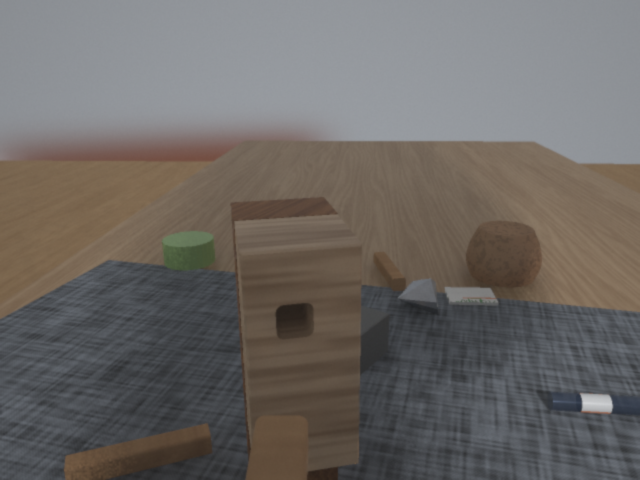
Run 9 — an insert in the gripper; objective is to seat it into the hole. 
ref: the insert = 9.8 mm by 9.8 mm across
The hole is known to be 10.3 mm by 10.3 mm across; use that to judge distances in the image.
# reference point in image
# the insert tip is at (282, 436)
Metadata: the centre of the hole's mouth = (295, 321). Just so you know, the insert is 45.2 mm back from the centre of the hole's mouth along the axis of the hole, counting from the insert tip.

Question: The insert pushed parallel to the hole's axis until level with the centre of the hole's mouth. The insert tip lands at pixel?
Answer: (260, 325)
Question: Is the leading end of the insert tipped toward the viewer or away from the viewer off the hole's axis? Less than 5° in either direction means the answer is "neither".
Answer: neither
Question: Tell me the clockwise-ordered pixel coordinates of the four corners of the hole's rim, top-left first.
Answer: (275, 305), (313, 302), (314, 336), (276, 340)
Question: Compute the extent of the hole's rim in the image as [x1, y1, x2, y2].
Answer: [275, 302, 314, 340]
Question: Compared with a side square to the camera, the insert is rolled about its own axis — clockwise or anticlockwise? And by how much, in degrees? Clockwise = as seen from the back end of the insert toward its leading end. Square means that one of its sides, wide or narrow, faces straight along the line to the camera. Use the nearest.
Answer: Anticlockwise, 7°
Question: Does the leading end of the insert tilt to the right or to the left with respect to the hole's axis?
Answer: Right
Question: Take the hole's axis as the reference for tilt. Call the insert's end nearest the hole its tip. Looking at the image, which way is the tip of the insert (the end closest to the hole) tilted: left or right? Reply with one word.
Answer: right
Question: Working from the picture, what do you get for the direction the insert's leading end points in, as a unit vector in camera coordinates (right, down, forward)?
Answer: [0.00, -0.39, 0.92]
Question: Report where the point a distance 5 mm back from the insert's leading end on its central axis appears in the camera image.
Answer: (280, 456)
